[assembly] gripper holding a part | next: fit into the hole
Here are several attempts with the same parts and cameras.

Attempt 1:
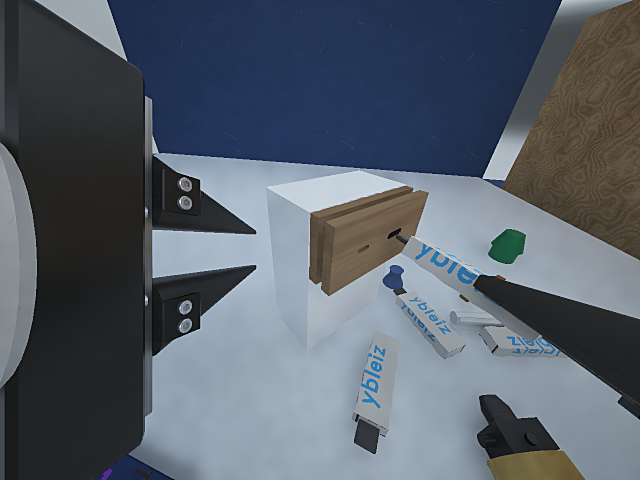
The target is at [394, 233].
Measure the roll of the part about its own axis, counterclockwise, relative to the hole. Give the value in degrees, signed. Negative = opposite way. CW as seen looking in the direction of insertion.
-24

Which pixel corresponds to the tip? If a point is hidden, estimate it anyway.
[401, 238]

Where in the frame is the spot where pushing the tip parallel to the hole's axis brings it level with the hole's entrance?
[394, 234]

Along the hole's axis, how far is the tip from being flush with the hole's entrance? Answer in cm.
0.57 cm

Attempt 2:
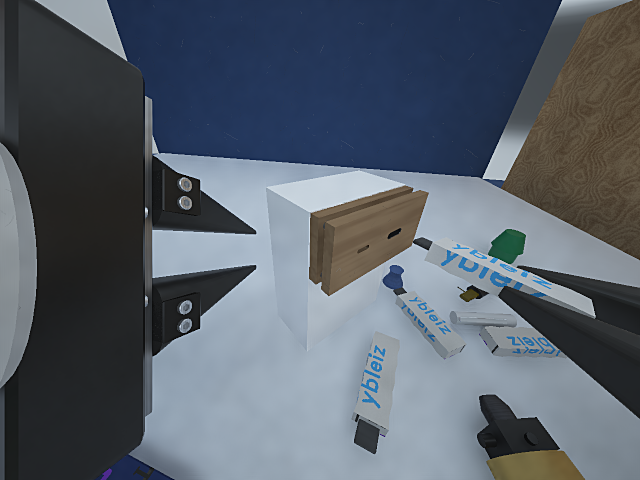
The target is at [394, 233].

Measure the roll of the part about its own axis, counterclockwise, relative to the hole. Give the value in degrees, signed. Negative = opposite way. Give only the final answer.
-10

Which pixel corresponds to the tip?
[417, 239]

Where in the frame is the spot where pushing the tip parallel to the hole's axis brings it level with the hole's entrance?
[399, 231]

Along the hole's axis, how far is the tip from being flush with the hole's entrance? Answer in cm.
1.31 cm

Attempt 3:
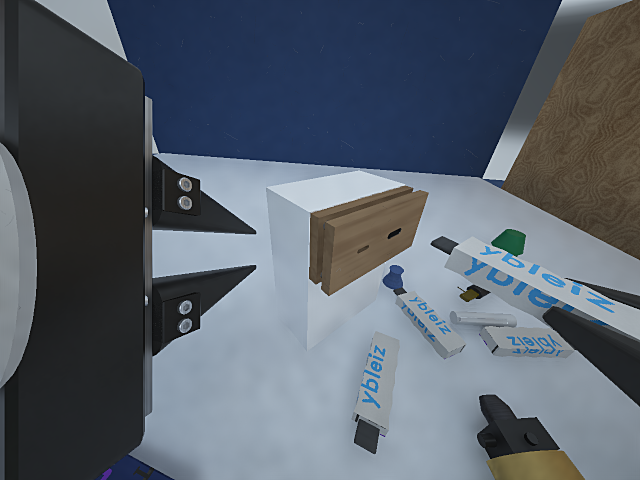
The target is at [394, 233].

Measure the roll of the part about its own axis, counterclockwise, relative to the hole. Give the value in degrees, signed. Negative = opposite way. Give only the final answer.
-2

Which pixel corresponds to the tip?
[436, 240]

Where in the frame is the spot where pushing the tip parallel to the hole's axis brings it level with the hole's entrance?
[393, 221]

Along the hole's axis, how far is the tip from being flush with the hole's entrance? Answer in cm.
2.65 cm
